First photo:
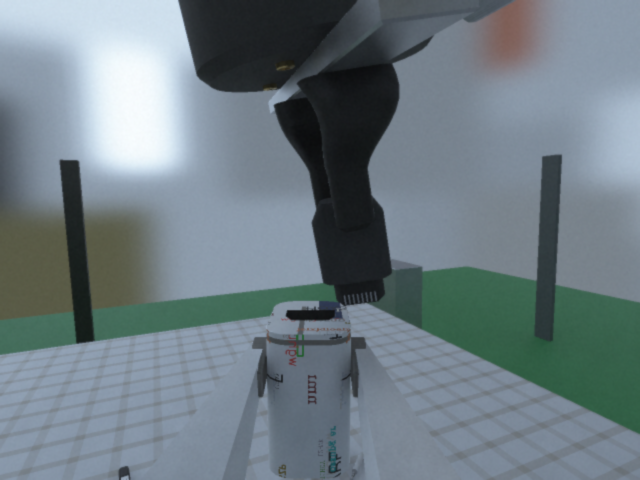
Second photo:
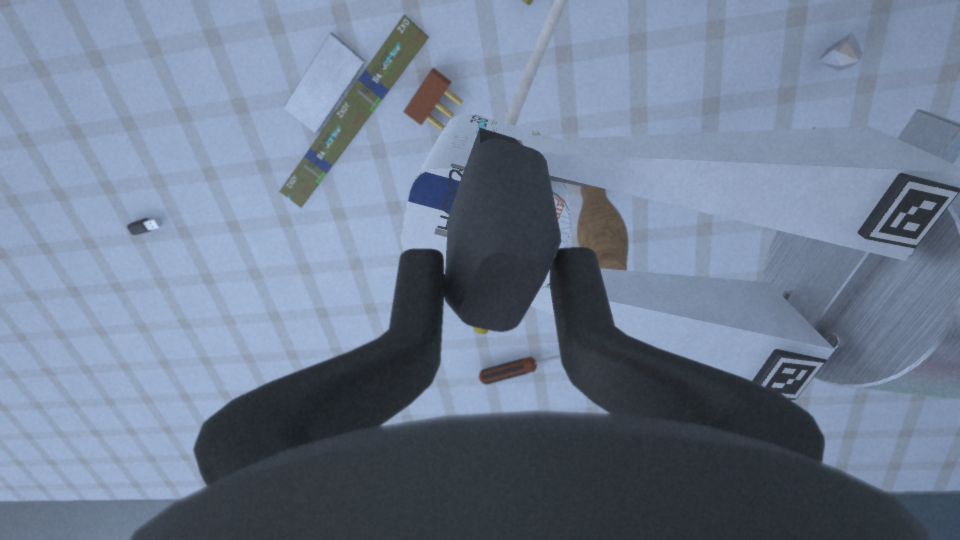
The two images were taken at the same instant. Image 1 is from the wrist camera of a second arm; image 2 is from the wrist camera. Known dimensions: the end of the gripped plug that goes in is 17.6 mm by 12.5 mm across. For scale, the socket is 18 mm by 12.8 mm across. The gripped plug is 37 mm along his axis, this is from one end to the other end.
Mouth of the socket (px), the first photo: (310, 315)
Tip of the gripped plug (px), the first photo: (360, 296)
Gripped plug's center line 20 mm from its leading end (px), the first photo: (352, 244)
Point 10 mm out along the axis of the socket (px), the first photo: (310, 287)
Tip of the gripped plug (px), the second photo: (494, 171)
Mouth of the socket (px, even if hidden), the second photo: (482, 233)
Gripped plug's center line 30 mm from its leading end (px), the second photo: (499, 267)
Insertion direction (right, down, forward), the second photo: [0.10, -0.51, 0.86]
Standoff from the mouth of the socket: 6 mm
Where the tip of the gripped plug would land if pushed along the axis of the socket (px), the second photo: (496, 161)
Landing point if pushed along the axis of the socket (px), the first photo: (360, 313)

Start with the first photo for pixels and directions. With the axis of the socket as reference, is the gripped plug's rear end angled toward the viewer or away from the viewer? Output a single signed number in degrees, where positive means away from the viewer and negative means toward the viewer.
-9

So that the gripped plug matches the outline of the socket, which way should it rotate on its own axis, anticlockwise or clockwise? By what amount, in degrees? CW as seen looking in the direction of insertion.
Anticlockwise, 5°

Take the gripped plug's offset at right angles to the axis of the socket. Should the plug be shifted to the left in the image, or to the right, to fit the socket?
It should be shifted to the left.

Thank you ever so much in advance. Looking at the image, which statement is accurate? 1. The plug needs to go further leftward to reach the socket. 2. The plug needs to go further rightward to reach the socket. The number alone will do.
1

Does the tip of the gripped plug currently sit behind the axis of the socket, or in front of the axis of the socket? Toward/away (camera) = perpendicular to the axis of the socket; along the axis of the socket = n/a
Behind

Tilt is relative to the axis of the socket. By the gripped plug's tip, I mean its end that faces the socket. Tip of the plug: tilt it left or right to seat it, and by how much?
Left by 10°

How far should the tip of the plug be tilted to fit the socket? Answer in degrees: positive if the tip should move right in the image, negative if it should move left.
-10°
